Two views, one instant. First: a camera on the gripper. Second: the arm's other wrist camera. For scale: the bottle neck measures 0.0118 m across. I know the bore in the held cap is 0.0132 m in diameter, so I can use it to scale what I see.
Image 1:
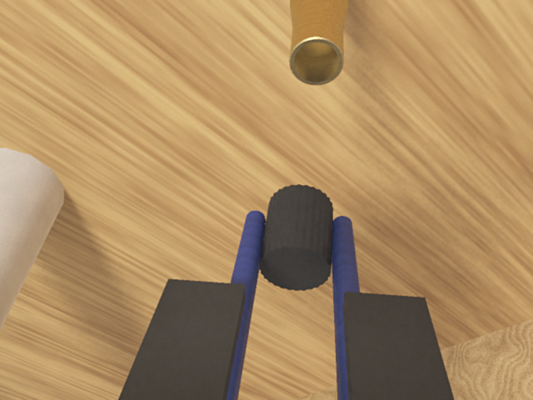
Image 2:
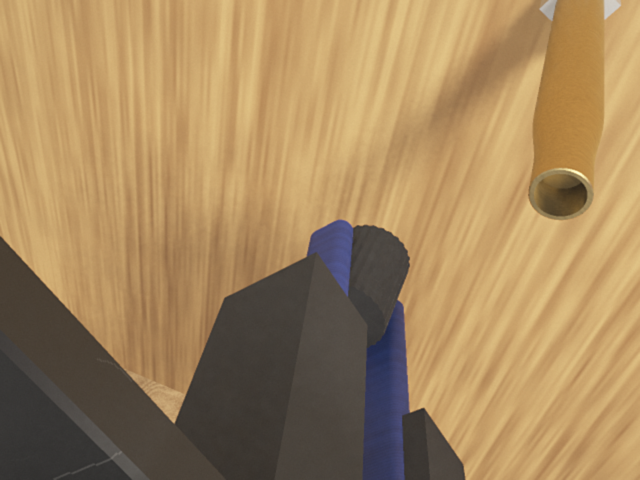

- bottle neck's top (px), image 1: x=316, y=62
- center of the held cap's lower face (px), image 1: x=300, y=207
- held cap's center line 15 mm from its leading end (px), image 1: x=296, y=251
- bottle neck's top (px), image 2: x=560, y=195
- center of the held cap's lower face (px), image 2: x=372, y=257
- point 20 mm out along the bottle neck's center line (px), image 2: x=553, y=258
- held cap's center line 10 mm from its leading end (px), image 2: x=359, y=284
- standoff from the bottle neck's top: 4 mm
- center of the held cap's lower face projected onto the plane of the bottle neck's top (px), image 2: x=377, y=245
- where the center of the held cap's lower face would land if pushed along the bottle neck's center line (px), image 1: x=301, y=196
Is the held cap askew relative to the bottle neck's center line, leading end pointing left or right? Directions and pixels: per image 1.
right
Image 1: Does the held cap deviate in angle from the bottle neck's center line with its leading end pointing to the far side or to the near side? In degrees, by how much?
1.0 degrees to the far side
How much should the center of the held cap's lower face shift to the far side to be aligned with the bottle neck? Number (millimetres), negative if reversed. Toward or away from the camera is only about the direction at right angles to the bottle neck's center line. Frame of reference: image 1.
-41
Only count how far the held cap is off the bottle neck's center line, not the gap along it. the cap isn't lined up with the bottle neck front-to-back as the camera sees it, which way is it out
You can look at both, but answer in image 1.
back, away from the camera
